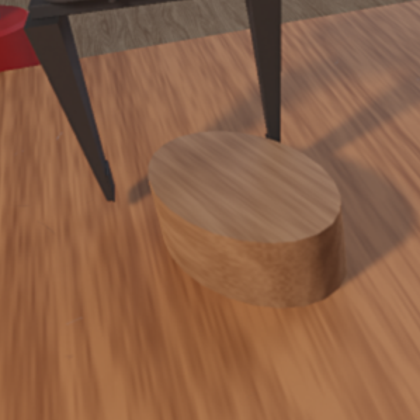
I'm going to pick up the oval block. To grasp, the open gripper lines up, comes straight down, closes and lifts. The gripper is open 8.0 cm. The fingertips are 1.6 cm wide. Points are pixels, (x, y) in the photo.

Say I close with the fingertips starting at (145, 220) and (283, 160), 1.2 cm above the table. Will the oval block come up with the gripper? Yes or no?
Yes
